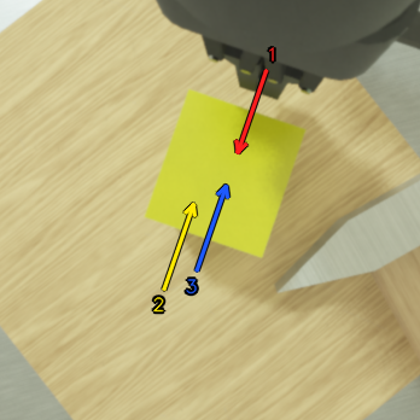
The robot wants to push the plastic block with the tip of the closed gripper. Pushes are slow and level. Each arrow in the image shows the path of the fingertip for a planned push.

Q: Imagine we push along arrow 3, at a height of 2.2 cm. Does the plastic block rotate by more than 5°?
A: No
